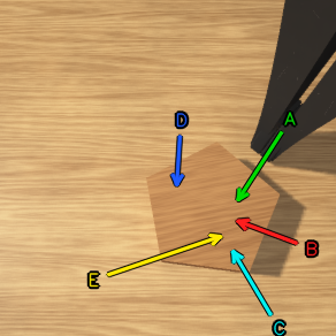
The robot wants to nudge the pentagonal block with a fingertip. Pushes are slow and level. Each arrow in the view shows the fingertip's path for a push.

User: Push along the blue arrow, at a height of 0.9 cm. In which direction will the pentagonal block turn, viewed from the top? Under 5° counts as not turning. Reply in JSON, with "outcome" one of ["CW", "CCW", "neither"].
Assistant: {"outcome": "CCW"}
